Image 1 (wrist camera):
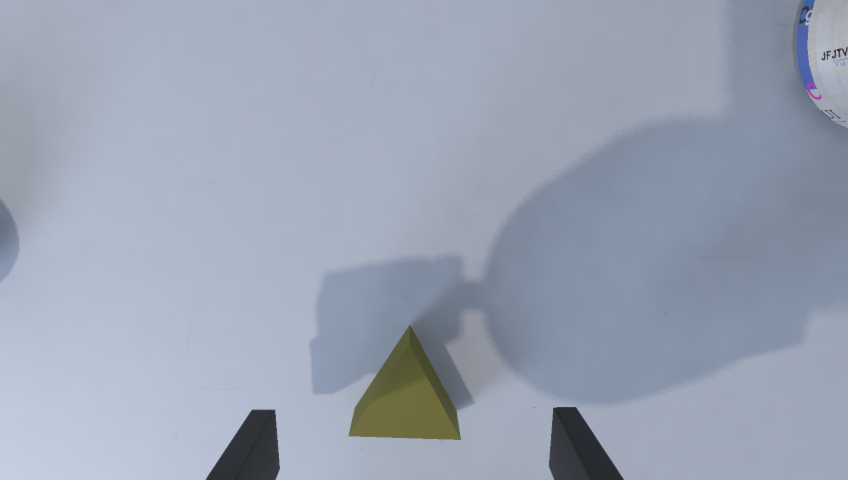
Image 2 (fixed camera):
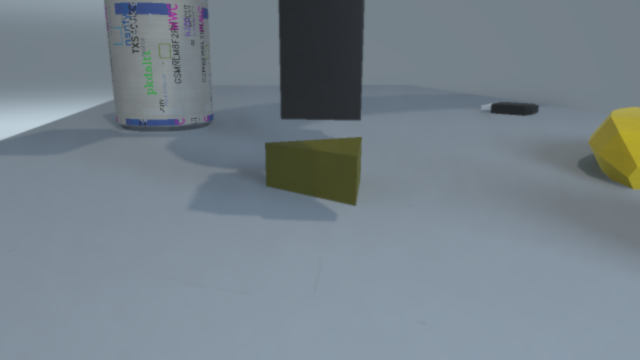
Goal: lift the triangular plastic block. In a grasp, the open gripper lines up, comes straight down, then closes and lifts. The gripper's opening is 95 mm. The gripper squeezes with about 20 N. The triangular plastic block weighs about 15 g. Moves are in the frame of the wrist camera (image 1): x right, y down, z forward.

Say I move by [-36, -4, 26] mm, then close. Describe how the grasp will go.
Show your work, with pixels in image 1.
Open fingertips: [208, 400] and [443, 398]
Their height above the table: 9 mm
Way in: a finger hits the triangular plastic block at [445, 411].
Answer: A finger hits the triangular plastic block on the way in.
